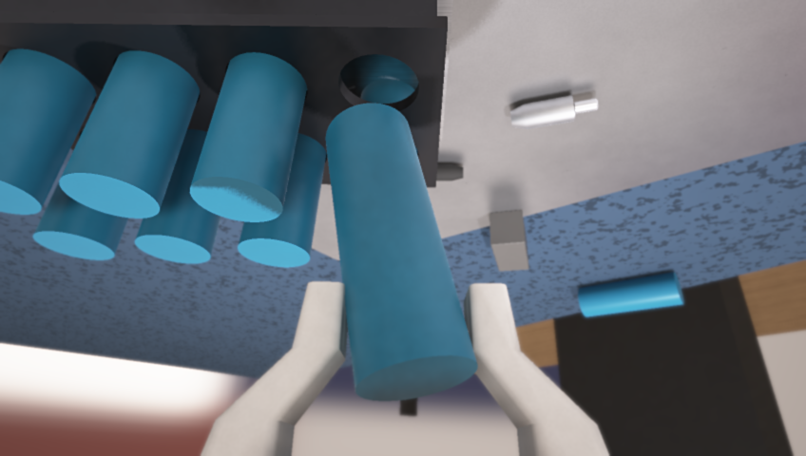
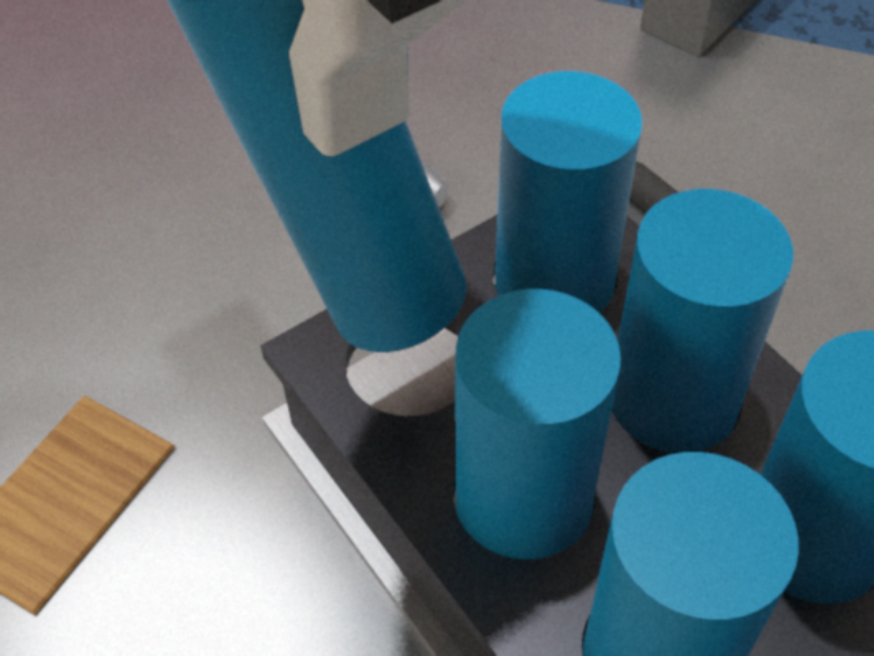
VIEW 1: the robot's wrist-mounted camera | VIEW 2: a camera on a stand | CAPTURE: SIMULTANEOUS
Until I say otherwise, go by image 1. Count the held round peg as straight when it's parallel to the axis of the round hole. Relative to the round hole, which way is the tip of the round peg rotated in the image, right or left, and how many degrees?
Left, 12 degrees
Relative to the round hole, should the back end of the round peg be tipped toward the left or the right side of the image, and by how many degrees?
Toward the left side, 12 degrees
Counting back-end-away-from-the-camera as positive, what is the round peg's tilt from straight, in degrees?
-11 degrees
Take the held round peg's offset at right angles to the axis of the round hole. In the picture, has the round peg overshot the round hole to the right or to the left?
It has overshot to the left.
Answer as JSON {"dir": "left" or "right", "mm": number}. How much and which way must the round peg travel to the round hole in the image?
{"dir": "right", "mm": 1.8}
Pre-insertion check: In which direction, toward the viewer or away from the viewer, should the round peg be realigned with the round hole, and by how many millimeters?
Away from the viewer, 2.4 mm
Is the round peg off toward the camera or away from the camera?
toward the camera
